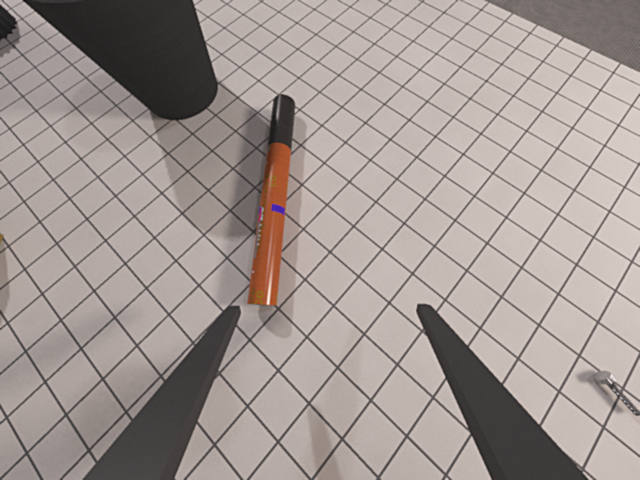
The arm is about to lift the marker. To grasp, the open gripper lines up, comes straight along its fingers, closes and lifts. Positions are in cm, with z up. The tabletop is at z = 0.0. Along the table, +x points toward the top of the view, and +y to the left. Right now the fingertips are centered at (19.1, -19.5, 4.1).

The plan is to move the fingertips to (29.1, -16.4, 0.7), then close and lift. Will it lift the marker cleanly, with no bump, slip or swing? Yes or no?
Yes
